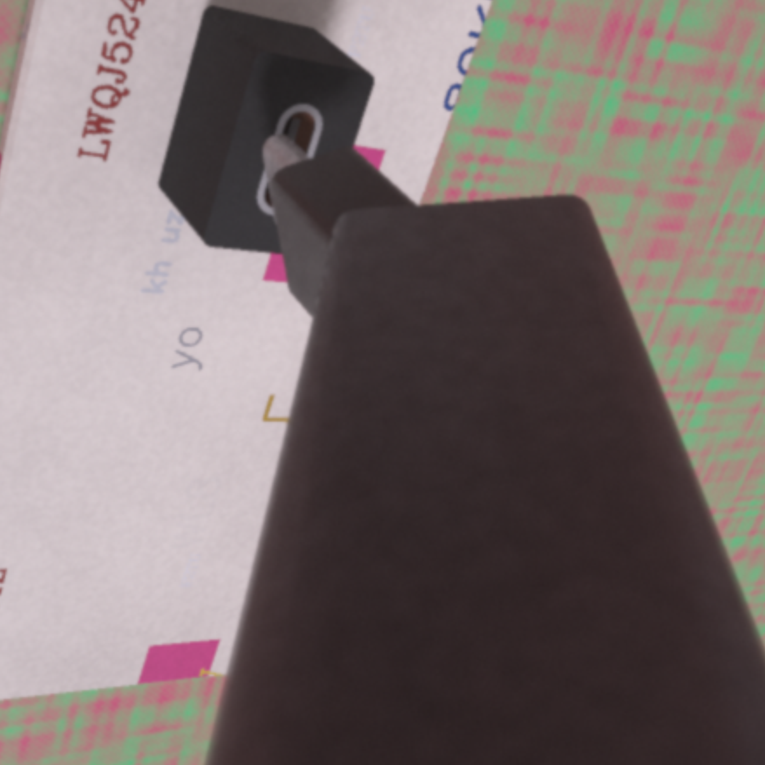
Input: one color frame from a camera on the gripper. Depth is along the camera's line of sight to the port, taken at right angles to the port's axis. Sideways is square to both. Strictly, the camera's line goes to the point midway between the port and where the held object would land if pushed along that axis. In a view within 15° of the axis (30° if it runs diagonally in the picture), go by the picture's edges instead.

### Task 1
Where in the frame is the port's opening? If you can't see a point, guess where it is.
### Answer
[289, 160]

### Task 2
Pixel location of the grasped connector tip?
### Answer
[282, 181]

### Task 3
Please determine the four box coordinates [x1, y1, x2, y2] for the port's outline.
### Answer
[263, 110, 315, 208]

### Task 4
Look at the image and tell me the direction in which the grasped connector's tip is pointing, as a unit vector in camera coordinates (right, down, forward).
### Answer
[-0.50, -0.54, 0.68]

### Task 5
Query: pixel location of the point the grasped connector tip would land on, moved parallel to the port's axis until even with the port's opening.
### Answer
[257, 156]

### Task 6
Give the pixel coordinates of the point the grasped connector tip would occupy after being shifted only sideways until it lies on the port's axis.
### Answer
[314, 185]

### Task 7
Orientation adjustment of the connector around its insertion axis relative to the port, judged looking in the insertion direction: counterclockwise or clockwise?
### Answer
clockwise

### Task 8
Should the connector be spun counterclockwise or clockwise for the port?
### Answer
Clockwise

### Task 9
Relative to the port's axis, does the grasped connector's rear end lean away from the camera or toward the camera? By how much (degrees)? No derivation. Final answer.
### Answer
0°

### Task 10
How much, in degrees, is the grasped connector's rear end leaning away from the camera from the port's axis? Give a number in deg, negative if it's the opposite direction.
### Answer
0

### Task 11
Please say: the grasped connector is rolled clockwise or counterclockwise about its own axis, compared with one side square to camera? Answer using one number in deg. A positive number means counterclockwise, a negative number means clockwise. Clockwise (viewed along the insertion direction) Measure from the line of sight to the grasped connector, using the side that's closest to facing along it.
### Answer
-30

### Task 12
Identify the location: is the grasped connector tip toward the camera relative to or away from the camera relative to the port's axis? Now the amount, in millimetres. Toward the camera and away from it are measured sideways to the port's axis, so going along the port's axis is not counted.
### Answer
2.4 mm toward

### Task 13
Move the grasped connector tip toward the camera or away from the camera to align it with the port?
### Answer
away
